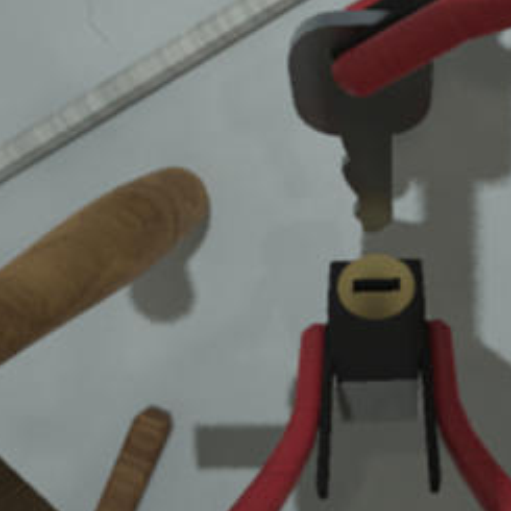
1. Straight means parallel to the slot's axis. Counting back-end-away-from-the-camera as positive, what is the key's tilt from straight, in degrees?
-2 degrees
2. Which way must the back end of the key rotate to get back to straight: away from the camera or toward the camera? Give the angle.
Away from the camera, 2°
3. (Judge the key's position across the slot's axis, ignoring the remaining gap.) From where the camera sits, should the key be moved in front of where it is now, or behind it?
in front
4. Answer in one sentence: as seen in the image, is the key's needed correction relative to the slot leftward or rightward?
Its needed correction is rightward.
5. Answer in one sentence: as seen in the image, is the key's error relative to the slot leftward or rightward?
Its error is leftward.
